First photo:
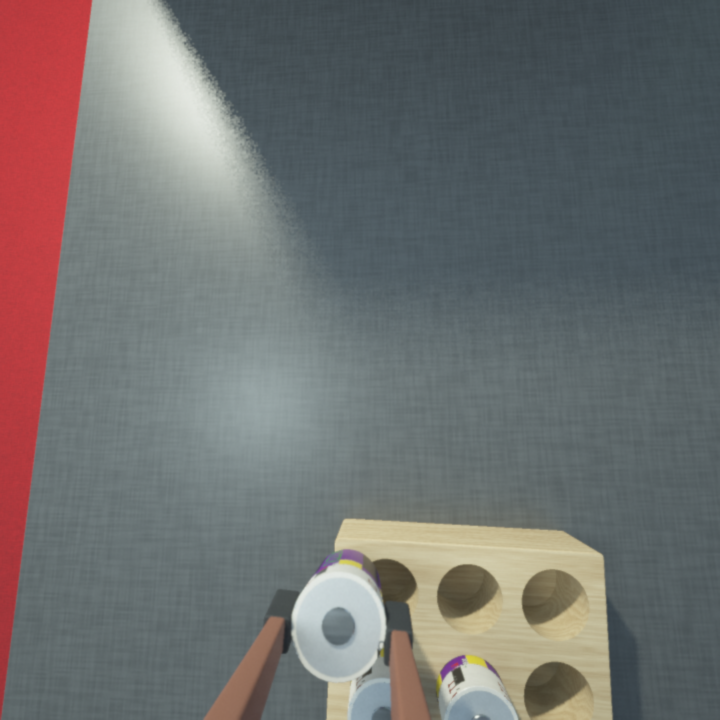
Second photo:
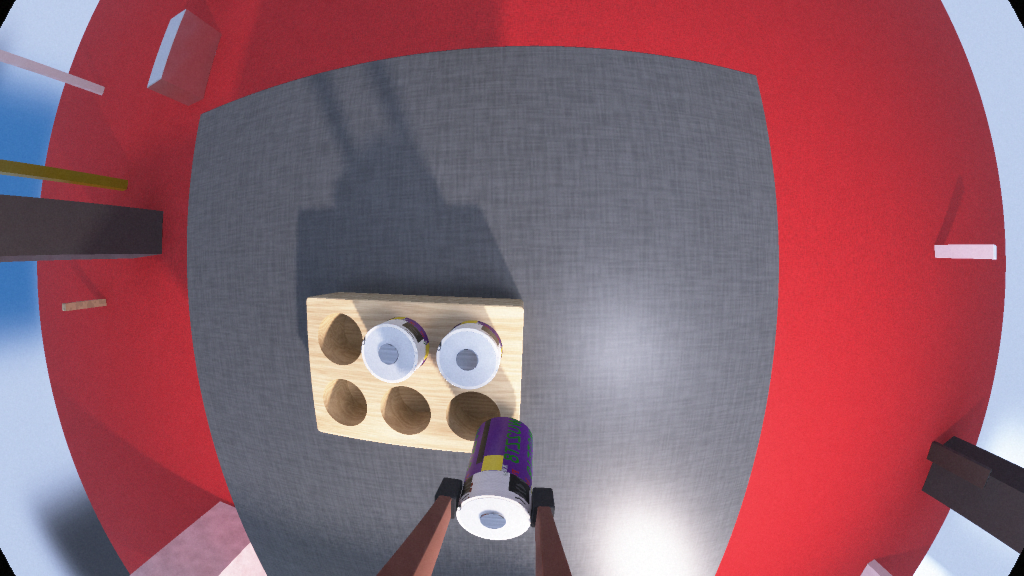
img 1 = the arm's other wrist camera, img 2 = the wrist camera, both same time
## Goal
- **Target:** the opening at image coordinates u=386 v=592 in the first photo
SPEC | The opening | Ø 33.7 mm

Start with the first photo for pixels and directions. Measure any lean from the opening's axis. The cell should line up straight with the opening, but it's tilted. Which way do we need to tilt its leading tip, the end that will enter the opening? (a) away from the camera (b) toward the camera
b

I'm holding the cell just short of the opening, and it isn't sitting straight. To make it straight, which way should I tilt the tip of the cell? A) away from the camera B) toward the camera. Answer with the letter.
B

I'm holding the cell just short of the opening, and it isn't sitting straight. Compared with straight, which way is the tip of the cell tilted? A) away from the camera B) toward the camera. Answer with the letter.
A

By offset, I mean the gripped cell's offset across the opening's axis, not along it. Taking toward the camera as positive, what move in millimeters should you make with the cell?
-6.2 mm

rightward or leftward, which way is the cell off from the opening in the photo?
leftward

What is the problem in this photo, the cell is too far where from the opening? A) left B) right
A
